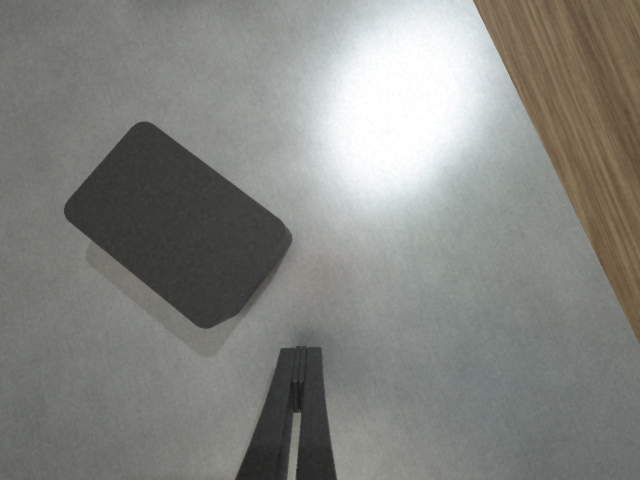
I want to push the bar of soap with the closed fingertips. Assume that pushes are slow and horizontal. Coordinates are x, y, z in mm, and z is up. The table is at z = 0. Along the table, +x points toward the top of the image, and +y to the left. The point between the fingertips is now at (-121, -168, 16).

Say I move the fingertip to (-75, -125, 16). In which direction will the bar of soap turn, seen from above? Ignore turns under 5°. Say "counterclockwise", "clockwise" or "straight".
straight

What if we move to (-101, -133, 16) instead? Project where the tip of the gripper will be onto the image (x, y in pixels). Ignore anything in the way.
(223, 311)

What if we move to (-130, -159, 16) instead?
(281, 382)

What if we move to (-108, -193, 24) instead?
(365, 333)

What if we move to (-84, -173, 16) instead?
(314, 271)

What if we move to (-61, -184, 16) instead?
(339, 221)
